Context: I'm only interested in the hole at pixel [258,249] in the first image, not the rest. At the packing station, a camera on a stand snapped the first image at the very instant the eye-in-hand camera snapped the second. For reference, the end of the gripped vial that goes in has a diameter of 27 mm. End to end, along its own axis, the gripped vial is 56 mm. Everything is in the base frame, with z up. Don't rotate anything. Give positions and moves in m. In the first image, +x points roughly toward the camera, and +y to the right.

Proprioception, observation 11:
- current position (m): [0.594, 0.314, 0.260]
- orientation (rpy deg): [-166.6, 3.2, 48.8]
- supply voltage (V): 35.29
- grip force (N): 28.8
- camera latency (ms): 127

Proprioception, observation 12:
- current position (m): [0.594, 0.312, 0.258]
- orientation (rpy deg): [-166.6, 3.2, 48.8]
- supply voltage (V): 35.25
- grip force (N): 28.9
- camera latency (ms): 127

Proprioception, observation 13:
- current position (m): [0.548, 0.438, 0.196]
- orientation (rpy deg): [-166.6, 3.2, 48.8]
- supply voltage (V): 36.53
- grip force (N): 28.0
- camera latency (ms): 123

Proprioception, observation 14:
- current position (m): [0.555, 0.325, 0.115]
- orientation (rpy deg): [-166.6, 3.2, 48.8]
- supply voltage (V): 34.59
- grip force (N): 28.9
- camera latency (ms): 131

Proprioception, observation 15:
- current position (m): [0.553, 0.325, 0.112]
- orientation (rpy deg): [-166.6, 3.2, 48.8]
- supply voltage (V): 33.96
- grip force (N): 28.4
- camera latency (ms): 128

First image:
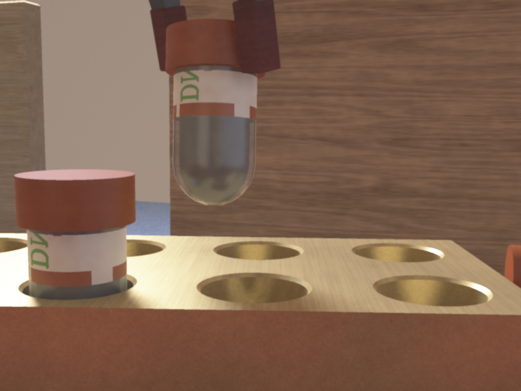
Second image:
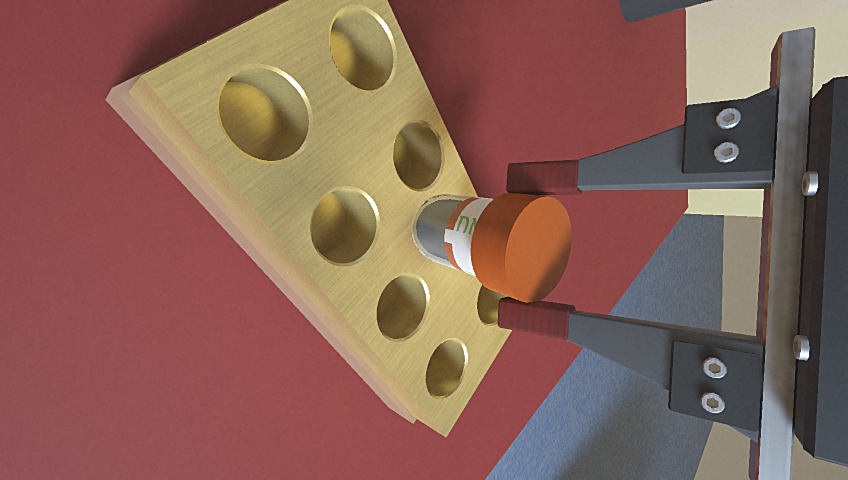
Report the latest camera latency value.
128 ms
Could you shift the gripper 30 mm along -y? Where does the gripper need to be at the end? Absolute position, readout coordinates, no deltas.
[0.553, 0.295, 0.112]
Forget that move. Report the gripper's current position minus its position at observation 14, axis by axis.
[-0.002, 0.000, -0.003]
